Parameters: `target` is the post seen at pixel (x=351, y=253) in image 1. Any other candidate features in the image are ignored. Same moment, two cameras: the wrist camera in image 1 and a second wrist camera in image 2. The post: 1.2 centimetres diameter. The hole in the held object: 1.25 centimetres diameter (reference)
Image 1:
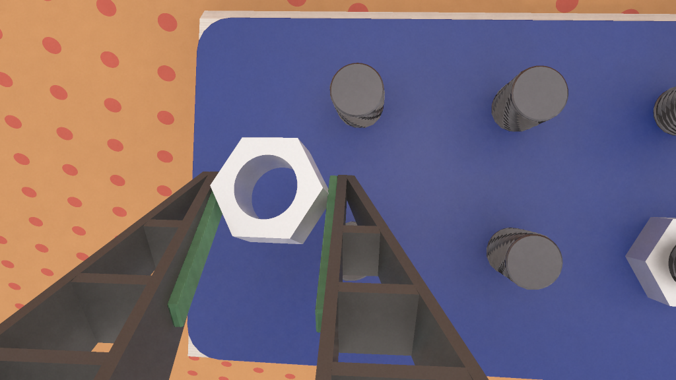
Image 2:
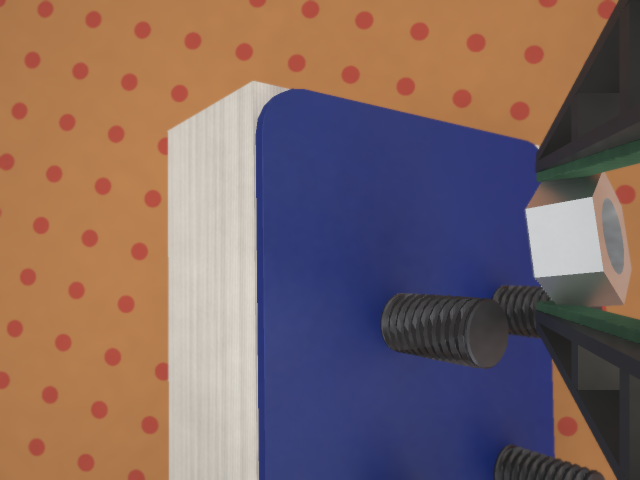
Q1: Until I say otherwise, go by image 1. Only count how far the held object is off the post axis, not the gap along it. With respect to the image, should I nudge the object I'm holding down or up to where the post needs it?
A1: down
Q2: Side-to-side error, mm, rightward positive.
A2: -14.4 mm
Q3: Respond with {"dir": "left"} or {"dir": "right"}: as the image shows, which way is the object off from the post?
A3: {"dir": "left"}
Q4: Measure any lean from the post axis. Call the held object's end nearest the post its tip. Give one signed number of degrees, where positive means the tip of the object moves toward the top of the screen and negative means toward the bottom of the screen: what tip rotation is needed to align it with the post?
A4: 11
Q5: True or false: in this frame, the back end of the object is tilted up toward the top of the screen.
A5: True
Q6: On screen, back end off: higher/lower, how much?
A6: Higher, 11°
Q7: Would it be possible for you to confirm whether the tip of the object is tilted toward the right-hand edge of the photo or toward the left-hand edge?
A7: It is tilted toward the right-hand edge.
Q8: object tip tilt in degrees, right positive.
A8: 6
